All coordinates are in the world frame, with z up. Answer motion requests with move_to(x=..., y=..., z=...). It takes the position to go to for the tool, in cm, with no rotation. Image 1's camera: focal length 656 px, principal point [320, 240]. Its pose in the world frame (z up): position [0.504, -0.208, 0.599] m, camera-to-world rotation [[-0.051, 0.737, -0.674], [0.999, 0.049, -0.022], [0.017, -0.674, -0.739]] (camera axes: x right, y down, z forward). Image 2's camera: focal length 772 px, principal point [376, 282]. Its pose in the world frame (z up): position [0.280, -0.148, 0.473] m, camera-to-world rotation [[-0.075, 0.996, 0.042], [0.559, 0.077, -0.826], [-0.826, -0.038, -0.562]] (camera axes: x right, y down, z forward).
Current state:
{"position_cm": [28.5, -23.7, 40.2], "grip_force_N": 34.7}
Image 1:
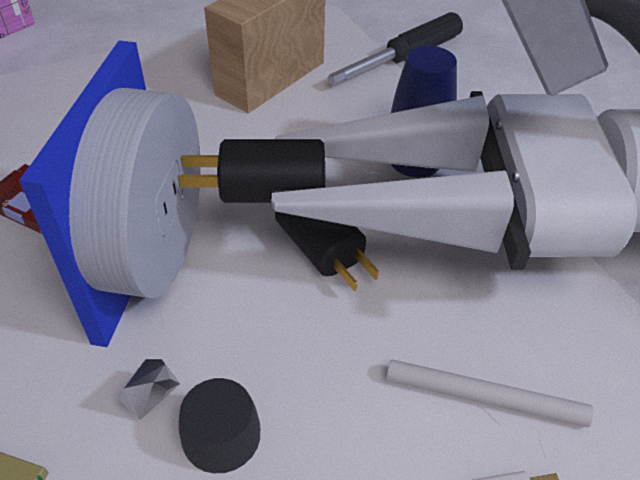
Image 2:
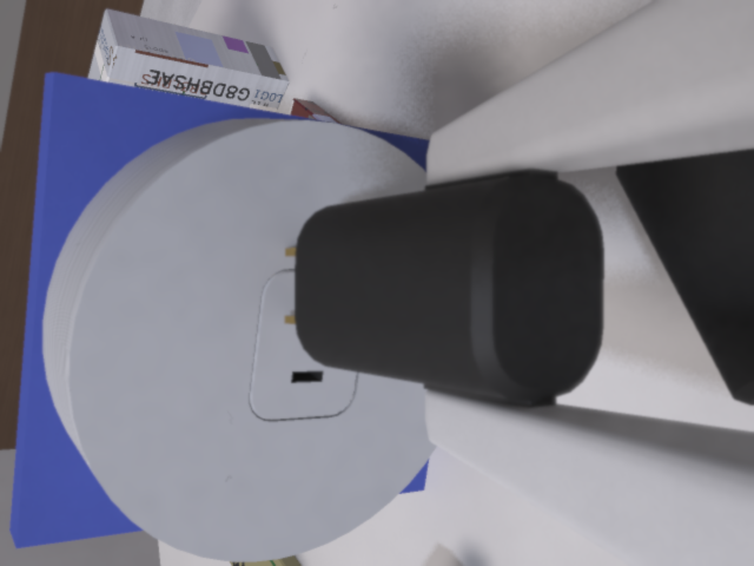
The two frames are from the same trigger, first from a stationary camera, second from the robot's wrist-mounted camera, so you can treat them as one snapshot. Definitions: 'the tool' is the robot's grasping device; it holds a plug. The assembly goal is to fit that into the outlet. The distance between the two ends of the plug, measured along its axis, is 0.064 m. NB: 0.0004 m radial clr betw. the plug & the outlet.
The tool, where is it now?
[28.5, -23.7, 40.2]

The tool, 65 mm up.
move_to(x=28.5, y=-23.7, z=46.7)
